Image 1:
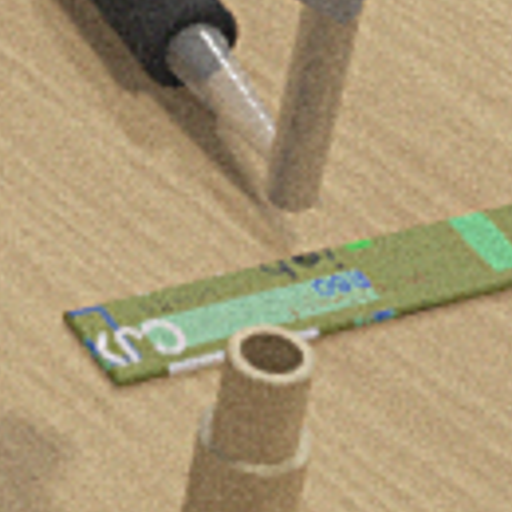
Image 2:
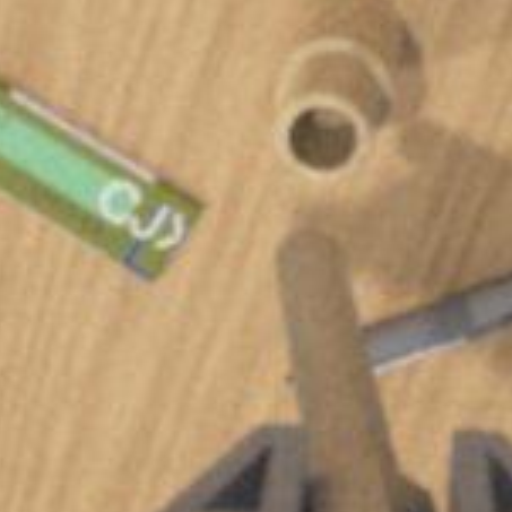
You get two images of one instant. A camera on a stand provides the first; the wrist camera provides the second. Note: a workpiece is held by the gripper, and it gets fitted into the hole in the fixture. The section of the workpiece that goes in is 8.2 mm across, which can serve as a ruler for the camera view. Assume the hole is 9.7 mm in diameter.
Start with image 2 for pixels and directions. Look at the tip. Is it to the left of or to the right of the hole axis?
Right
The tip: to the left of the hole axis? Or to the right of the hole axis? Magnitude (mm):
Right, 1.6 mm
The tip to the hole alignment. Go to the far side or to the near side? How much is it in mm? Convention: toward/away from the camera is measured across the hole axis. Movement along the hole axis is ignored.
Near side, 1.4 mm
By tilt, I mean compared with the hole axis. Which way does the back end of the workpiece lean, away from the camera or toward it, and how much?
Toward the camera, 6.7 degrees.
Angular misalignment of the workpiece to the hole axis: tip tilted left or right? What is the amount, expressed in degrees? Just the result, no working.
Left, 9.7°
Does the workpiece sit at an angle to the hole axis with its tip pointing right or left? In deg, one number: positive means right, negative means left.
-9.7
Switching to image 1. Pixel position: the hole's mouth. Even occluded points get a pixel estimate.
(271, 353)
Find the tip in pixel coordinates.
(290, 190)
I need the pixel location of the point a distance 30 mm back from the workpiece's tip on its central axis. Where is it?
(321, 55)
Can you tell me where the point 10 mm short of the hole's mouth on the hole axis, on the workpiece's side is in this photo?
(281, 303)
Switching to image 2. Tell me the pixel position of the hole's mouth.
(322, 139)
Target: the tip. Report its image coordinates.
(308, 260)
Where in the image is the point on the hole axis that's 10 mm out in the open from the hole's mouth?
(315, 169)
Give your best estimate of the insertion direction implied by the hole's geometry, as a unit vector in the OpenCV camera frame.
[0.07, -0.44, 0.89]
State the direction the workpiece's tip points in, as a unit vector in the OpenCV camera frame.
[-0.12, -0.37, 0.92]
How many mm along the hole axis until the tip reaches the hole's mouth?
31.9 mm
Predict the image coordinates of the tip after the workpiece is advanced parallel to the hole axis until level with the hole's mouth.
(332, 150)
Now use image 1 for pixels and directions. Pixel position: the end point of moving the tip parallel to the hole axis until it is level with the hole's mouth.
(257, 353)
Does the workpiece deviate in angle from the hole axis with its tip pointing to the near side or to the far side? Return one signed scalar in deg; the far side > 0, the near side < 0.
11.7
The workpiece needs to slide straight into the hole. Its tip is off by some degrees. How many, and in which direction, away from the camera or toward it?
11.7 degrees, away from the camera.
